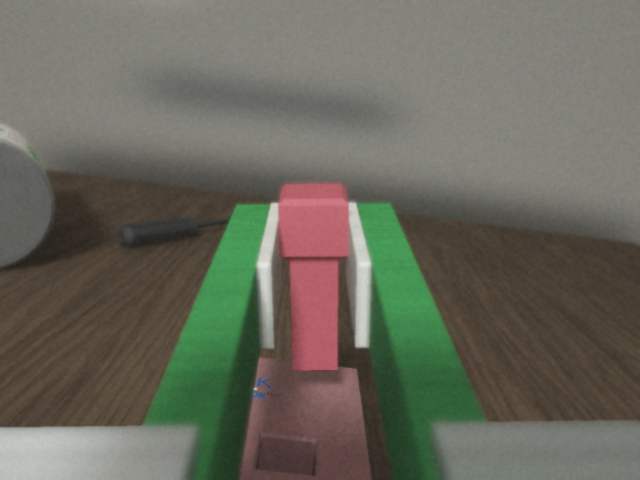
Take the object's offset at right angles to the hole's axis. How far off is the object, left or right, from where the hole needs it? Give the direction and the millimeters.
3.0 mm right
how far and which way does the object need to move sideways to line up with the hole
3.0 mm left
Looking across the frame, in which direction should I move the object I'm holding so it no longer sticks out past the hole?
To the left.
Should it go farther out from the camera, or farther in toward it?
Farther in toward the camera, 20.5 mm.
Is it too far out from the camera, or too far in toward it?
Too far out from the camera, 20.5 mm.
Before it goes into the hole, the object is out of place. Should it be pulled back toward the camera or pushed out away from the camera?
Pulled back
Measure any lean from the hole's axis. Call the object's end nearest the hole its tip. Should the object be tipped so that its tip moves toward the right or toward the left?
Its tip should move toward the left.
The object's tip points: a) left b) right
b
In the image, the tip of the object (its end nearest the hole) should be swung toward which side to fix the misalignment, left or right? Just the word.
left
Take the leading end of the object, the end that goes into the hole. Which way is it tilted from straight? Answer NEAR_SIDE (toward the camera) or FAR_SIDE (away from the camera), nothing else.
FAR_SIDE
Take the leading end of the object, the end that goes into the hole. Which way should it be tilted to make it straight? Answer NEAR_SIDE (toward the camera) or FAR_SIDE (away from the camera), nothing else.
NEAR_SIDE
